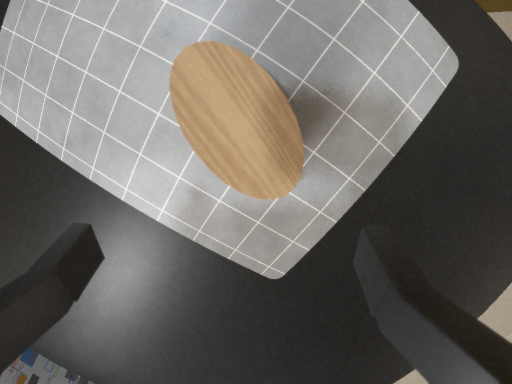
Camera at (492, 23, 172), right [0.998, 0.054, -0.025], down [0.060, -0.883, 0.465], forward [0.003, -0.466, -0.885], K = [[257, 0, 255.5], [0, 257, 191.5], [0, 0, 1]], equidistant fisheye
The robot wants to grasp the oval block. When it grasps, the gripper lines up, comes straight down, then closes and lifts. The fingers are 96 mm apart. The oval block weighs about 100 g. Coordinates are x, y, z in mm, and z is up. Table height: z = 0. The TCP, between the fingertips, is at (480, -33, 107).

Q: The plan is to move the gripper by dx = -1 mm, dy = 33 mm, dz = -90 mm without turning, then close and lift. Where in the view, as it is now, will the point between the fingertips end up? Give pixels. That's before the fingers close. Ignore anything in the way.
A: (238, 105)

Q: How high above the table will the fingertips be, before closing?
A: 17 mm

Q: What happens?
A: It's held firmly, and lifts cleanly.
